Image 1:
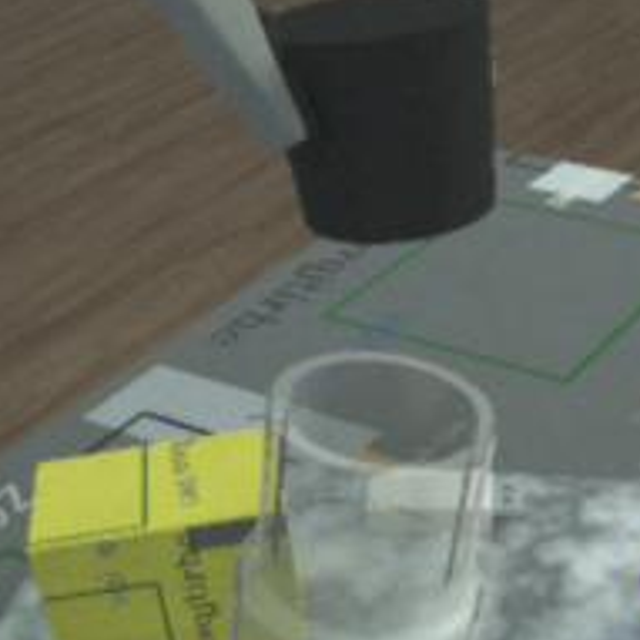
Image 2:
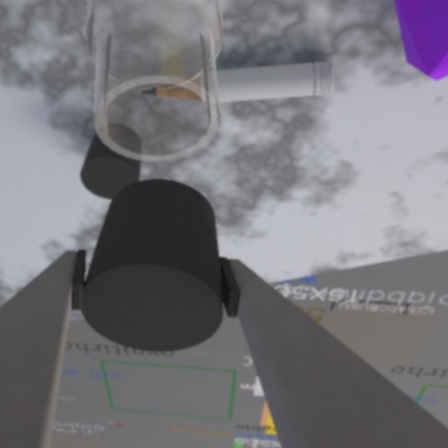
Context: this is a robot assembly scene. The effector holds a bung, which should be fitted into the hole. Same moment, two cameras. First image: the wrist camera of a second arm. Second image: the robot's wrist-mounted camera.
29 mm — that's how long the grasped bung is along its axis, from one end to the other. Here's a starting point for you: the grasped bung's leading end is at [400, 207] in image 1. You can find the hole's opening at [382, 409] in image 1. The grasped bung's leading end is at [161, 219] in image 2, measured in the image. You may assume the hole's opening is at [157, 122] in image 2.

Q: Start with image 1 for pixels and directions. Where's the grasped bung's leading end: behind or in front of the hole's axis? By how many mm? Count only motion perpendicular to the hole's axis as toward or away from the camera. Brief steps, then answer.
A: Image 1: leading end at [400, 207], hole at [382, 409]
Image 2: leading end at [161, 219], hole at [157, 122]
Let g be the gap along the axis, d the offset away from image 1's camera, and s the offset to the right in image 1
s ≈ -1.1 mm
In image 1 it looks 29.6 mm out along the axis: 0.85 g + 0.52 d = 29.6
In image 2 it looks 0.3 mm across the axis (right is positive): 0.84 d + 0.55 s = 0.3
Solving: g = 34.2 mm, d = 1.1 mm
=> 1.1 mm behind

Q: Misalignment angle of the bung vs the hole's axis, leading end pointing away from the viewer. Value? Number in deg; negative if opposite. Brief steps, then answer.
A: If it were straight, the bung would be seen about 67° from end-on
It's seen about 70° from end-on
Its rear end leans 70 - 67 = 3° away from the viewer, so its leading end points toward the viewer
=> -3

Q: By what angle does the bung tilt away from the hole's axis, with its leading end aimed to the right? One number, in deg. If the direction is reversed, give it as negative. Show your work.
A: Leading end at [400, 207]
20 mm back along its center line: [381, 76]
If it were straight, that would be at [415, 78]
The difference has a component of 34.4 px to the left
At about 7.27 px/mm, that's 34.4 / 7.27 = 4.7 mm
Its rear end leans asin(4.7 / 20) = 14° that way, so its leading end points to the right
=> 14
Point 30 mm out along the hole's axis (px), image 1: [404, 236]
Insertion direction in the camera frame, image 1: [-0.06, 0.74, 0.67]
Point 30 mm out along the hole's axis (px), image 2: [159, 209]
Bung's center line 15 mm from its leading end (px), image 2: [156, 263]
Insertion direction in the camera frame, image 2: [-0.01, -0.85, 0.52]
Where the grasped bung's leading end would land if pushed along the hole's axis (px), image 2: [158, 118]
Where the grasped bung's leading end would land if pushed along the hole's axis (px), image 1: [375, 405]
